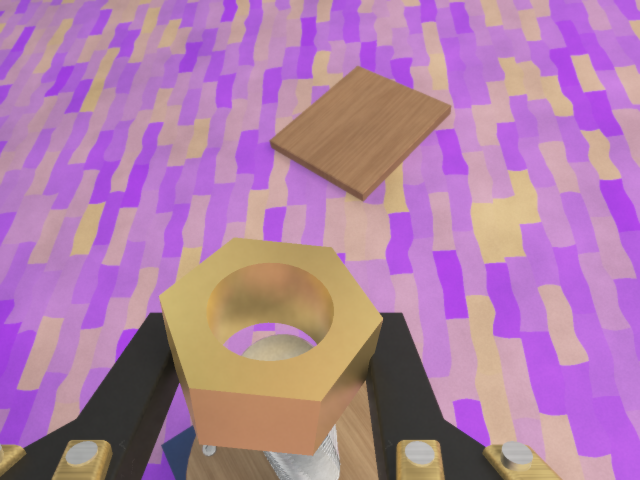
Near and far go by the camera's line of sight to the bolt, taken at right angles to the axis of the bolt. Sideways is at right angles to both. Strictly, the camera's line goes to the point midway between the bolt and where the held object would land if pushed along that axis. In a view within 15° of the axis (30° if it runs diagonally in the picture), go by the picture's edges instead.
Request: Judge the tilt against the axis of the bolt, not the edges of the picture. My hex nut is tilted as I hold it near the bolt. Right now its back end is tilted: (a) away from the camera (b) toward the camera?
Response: a

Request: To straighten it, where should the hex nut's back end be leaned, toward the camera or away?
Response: It should be leaned toward the camera.

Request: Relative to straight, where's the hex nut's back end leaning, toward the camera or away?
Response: It's leaning away from the camera.

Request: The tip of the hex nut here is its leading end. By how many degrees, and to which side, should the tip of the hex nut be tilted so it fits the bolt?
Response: 12° to the right

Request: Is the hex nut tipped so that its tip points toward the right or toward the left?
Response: Its tip points toward the left.

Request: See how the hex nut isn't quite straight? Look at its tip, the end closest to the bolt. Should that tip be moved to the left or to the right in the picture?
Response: Right

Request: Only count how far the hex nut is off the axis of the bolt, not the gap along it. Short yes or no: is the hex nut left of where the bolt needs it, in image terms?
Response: Yes

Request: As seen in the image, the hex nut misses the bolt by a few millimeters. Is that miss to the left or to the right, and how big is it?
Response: To the left, 1 mm

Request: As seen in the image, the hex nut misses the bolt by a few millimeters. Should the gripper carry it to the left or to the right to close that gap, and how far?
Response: To the right, 1 mm
